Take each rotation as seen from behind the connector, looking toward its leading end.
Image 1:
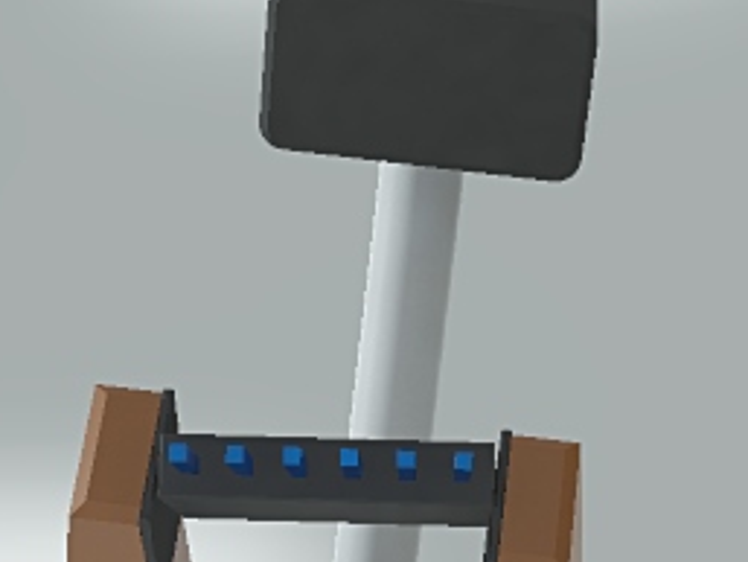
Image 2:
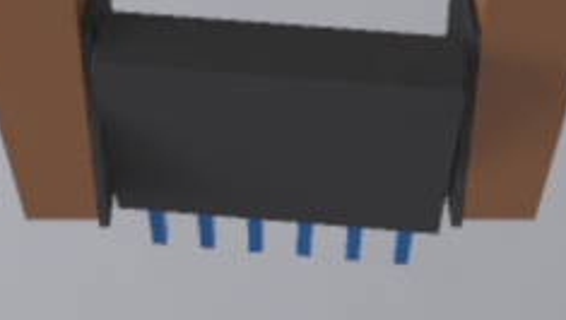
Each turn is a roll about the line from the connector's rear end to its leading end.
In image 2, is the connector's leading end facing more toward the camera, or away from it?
Away
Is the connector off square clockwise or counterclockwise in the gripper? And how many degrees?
Clockwise, 5°
